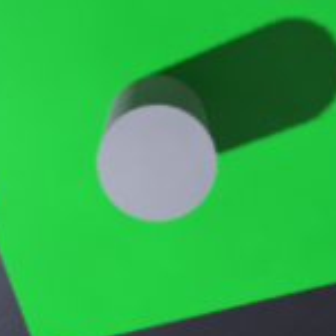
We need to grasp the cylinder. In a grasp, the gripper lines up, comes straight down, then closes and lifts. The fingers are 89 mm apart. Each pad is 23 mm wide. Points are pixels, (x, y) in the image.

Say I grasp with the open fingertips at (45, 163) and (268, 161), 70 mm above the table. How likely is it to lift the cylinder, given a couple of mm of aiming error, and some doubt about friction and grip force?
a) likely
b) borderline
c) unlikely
b
